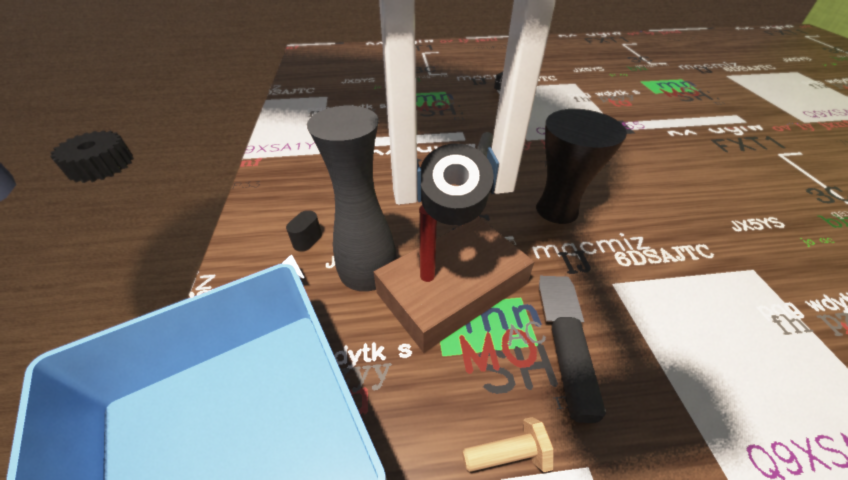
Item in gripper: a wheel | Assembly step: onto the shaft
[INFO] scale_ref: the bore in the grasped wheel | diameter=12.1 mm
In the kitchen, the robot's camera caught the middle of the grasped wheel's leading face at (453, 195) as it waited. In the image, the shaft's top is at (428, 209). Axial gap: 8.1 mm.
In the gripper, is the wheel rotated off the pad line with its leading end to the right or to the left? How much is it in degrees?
right, 5°
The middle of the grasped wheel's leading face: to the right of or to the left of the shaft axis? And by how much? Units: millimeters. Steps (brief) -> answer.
Leading end at (453, 195), shaft at (428, 209)
Gap along the axis ≈ 8.1 mm
Pushed straight on, it lands at (452, 207)
Its miss has a component of 24.6 px to the right
Scale that way ≈ 1.93 px/mm
Offset = 24.6 / 1.93 = 12.7 mm
So: right, 12.7 mm
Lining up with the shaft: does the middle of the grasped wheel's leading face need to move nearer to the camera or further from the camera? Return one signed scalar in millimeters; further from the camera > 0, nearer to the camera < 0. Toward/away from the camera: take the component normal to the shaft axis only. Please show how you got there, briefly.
Leading end at (453, 195), shaft at (428, 209)
Gap along the axis ≈ 8.1 mm
Pushed straight on, it lands at (452, 207)
Its miss has a component of 2.6 px further from the camera
Scale that way ≈ 1.26 px/mm
Offset = 2.6 / 1.26 = 2.1 mm
So: -2.1
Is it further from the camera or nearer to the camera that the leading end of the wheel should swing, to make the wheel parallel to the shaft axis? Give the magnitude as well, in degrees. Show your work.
Leading end at (453, 195)
10 mm back along its center line: (454, 185)
If it were straight, that would be at (455, 178)
The difference has a component of 5.0 px nearer to the camera
At about 1.25 px/mm, that's 5.0 / 1.25 = 4.0 mm
Its upper end leans asin(4.0 / 10) = 24° that way, so its leading end points further from the camera
So: nearer, 24°
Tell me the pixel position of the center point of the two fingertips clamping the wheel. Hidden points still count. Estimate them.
(453, 190)
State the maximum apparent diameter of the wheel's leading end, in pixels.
67 px
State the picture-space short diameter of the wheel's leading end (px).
59 px
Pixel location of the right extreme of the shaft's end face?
(437, 209)
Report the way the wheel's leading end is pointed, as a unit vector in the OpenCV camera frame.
[0.02, 0.35, 0.94]
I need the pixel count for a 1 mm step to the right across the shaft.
1.9
